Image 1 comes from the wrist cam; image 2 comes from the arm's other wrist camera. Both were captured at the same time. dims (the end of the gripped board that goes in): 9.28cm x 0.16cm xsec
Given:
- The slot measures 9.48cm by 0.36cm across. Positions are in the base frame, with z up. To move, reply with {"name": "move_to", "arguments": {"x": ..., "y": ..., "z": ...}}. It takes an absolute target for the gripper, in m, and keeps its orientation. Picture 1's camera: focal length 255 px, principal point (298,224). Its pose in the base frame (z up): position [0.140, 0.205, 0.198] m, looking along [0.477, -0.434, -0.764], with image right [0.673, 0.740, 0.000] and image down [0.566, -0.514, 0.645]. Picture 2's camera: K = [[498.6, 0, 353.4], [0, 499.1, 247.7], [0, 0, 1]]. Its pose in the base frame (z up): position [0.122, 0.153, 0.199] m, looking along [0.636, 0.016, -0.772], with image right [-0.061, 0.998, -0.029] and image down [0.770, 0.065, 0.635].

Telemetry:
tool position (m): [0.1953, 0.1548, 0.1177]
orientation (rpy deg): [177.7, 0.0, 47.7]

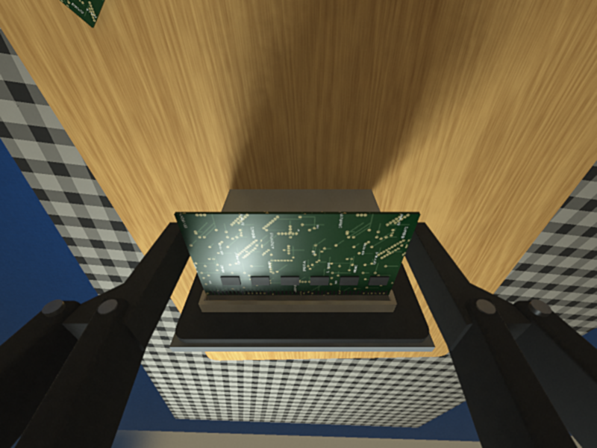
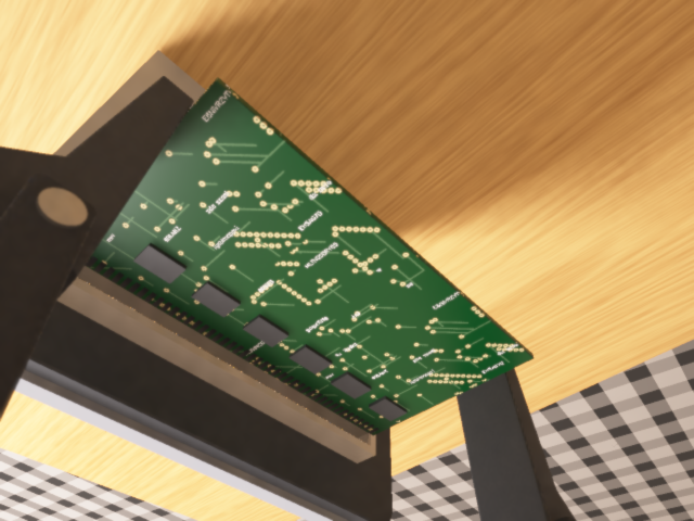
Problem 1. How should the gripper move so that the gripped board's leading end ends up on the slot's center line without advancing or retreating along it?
{"name": "move_to", "arguments": {"x": 0.1953, "y": 0.1548, "z": 0.1178}}
